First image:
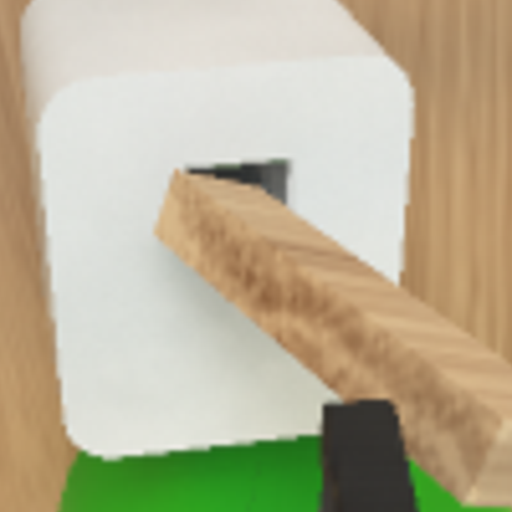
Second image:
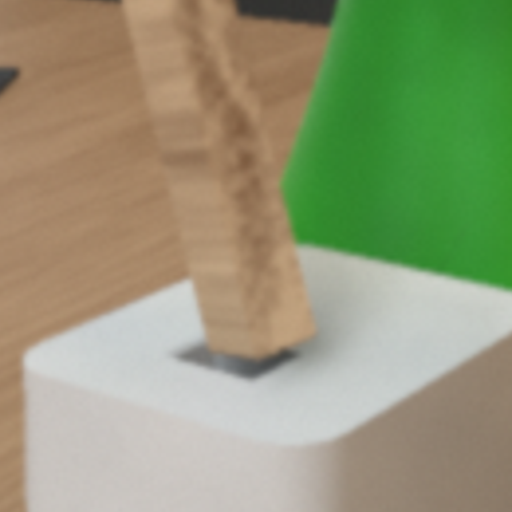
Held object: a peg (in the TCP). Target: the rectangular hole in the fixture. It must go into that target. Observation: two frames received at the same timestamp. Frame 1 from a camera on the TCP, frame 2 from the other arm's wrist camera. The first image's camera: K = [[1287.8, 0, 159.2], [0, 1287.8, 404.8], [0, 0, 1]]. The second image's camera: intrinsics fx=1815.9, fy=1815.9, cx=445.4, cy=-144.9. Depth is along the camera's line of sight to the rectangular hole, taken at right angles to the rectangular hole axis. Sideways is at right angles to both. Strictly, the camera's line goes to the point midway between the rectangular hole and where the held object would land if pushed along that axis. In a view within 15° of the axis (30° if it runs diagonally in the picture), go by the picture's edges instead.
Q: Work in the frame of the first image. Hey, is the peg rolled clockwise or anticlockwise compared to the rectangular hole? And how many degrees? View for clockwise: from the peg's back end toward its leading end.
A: Clockwise, 23°
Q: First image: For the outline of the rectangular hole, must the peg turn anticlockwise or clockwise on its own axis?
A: Anticlockwise
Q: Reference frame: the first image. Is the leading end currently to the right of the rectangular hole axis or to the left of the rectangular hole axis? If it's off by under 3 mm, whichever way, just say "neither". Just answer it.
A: Left
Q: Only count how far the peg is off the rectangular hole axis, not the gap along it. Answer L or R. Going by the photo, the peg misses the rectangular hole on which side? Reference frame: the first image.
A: L
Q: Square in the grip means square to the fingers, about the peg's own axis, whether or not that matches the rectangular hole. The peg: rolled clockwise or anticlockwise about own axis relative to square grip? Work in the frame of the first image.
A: Clockwise
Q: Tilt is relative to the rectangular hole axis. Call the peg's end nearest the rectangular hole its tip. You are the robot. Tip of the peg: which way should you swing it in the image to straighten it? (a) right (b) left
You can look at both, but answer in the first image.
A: a
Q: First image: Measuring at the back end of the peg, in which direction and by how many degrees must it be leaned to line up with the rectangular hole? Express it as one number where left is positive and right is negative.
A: +16°
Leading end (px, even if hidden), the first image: [204, 208]
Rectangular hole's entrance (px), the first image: [239, 199]
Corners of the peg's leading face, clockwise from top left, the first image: [174, 172], [252, 189], [232, 243], [155, 229]
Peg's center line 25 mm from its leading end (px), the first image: [290, 276]
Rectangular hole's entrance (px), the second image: [232, 354]
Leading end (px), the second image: [263, 346]
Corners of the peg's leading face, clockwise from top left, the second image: [215, 354], [267, 334], [312, 338], [258, 359]
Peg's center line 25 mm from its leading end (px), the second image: [221, 176]
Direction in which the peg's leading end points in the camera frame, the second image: [0.25, 0.97, -0.04]
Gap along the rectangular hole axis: 2.5 mm
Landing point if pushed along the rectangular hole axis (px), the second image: [263, 363]
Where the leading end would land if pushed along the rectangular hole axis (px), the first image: [201, 201]
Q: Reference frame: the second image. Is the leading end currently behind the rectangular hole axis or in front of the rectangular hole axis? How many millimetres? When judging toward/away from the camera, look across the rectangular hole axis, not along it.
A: In front, 3.7 mm
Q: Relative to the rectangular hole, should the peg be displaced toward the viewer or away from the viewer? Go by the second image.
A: Away from the viewer
